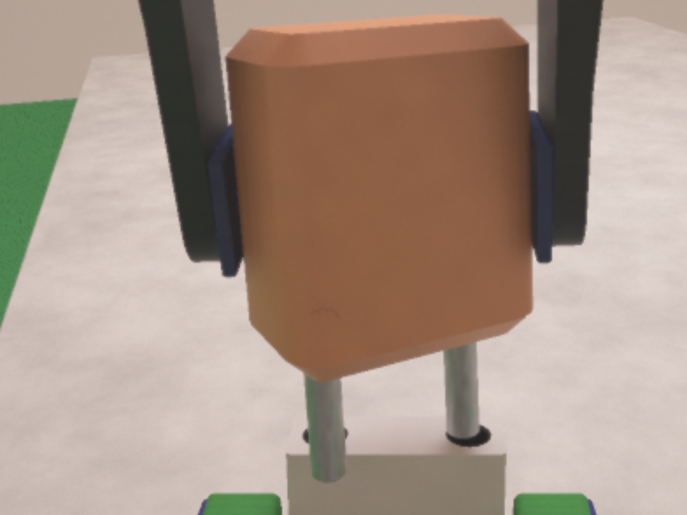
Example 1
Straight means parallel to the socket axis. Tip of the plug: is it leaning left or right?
Right.
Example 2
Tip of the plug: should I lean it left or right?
Left.
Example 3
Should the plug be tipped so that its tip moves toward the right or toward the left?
Its tip should move toward the left.
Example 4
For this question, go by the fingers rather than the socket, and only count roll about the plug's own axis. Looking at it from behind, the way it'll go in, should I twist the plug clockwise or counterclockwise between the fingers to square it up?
clockwise
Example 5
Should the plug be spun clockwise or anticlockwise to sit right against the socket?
clockwise
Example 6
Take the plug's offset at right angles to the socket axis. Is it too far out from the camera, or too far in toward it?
Too far in toward the camera, 5.1 mm.
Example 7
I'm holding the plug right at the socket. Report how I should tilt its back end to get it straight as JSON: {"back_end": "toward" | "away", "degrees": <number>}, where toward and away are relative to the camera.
{"back_end": "toward", "degrees": 2}
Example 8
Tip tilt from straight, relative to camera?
2° toward the camera.
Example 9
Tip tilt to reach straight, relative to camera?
2° away from the camera.
